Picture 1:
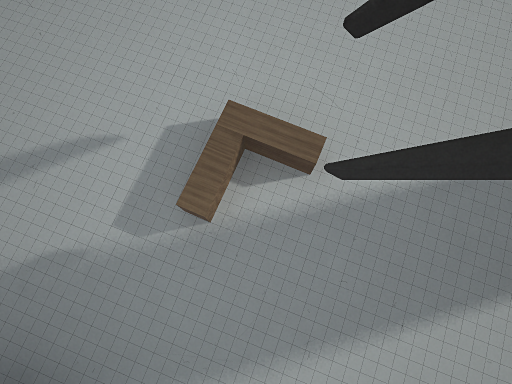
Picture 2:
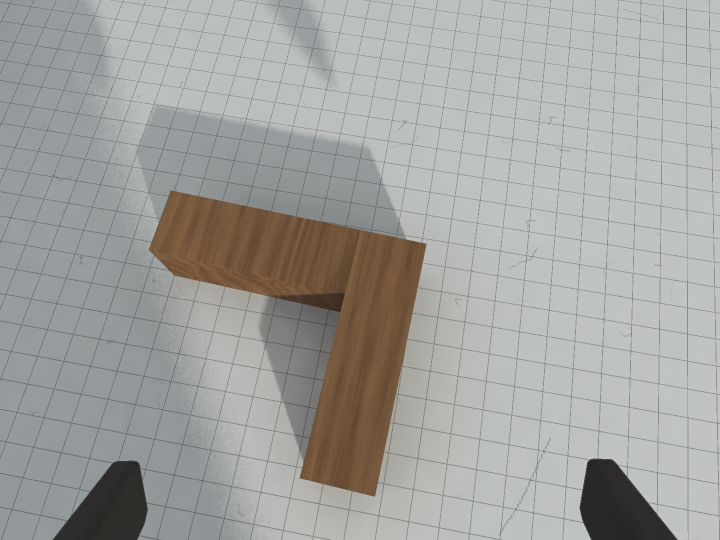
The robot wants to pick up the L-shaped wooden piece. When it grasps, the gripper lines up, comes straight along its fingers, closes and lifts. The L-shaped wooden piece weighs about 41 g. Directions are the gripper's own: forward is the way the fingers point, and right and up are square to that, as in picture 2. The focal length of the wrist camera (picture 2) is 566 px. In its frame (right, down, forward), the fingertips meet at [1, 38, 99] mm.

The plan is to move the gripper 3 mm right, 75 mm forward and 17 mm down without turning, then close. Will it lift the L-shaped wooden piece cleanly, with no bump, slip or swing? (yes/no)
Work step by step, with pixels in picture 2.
Open fingertips: [248, 355] and [497, 354]
Their height above the table: 11 mm
Way in: clear.
The fingers overlap it by 24 mm from their tips.
Width at the pads: 24 mm
Once gripped, the pads press on it head-on.
Weight: about 41 g
Center of mass: [317, 310]
The pads can hold that.
Answer: yes
